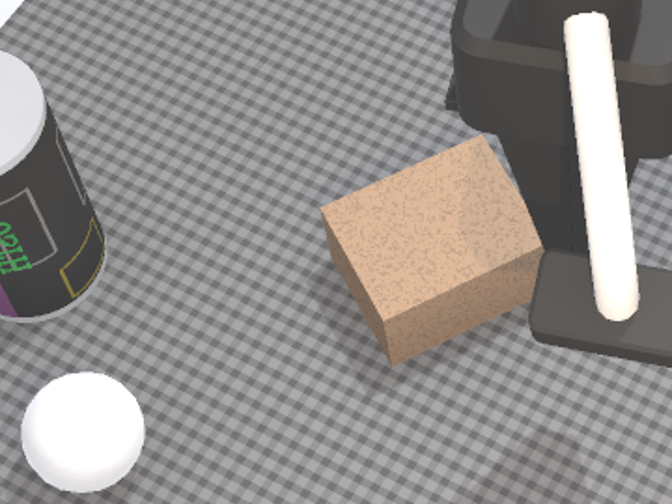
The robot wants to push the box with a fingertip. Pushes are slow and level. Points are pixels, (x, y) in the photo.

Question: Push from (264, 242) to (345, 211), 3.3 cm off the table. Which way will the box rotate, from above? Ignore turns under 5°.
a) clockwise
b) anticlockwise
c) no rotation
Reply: a
